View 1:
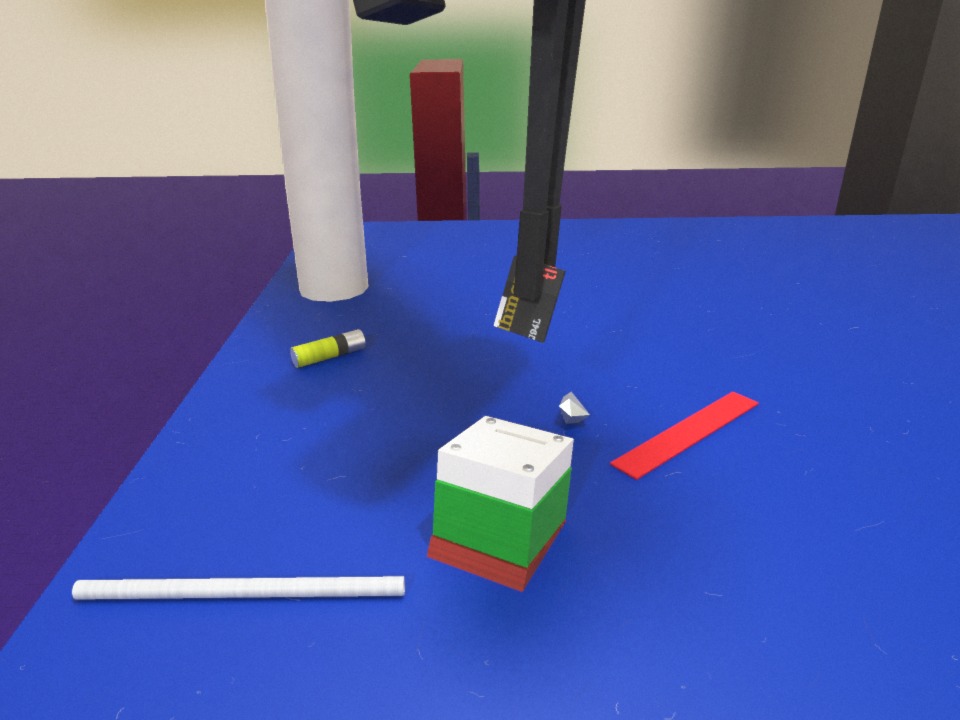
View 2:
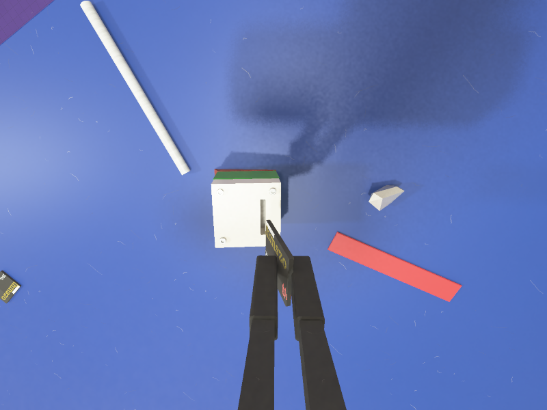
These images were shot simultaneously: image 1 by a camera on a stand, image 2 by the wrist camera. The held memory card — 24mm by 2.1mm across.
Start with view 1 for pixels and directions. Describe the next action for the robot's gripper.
Tilt the held memory card's back end 11° left and 9° toward the camera, pivoting on its leading end. Shift the held memory card 4.8 mm right and 1.9 mm toward the camera. Then push it straight in.
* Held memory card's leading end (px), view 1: (518, 334)
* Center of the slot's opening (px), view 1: (520, 436)
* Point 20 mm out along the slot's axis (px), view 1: (524, 395)
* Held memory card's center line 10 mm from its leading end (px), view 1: (525, 312)
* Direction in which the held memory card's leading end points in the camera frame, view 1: [-0.27, 0.94, 0.19]
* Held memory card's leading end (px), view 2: (267, 240)
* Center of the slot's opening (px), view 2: (263, 217)
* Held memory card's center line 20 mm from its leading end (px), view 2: (280, 265)
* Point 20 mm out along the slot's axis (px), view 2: (264, 229)
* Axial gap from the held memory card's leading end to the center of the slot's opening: 47.6 mm
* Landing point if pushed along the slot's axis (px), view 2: (262, 210)
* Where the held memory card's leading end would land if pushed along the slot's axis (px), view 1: (510, 433)

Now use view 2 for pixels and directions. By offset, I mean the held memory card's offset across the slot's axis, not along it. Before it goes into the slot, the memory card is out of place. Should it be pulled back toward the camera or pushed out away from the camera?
Pushed out
